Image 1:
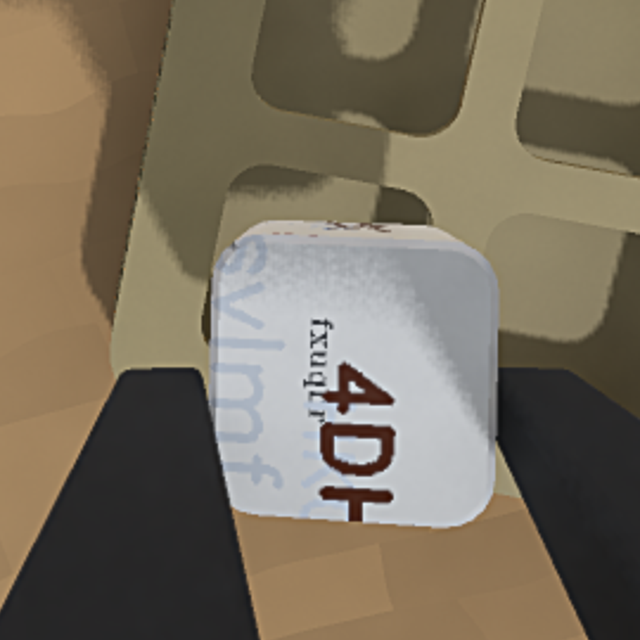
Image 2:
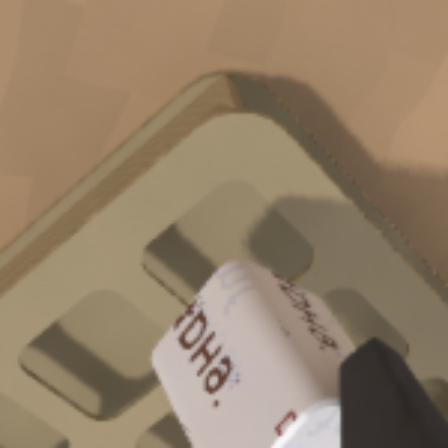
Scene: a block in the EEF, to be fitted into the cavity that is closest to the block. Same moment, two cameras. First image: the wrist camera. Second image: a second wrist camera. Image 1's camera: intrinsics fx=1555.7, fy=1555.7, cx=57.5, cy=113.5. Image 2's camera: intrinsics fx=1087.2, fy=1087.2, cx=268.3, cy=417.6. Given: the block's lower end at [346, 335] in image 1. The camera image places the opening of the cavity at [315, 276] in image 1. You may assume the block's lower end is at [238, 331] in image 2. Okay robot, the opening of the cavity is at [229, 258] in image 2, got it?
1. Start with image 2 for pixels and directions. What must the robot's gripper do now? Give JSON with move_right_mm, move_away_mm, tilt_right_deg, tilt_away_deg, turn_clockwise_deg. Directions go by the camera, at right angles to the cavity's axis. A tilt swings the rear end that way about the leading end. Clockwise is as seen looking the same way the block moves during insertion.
{"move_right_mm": 1.3, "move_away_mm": -0.5, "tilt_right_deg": -12, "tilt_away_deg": -5, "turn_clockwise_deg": 10}
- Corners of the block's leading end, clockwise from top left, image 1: [242, 225], [458, 233], [453, 448], [237, 435]
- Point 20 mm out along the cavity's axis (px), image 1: [334, 331]
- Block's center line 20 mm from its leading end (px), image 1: [349, 359]
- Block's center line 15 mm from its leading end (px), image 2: [274, 393]
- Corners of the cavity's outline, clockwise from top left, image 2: [130, 258], [236, 169], [324, 258], [222, 337]
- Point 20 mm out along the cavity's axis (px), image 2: [246, 329]
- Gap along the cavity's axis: 20 mm
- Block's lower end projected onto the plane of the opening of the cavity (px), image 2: [222, 262]
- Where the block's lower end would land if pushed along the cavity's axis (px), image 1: [327, 280]

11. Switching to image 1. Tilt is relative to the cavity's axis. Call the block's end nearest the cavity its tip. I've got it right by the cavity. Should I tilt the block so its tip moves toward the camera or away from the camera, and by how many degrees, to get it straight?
Tip toward the camera, 13°

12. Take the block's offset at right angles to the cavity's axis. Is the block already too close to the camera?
No

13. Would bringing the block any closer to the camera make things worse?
No
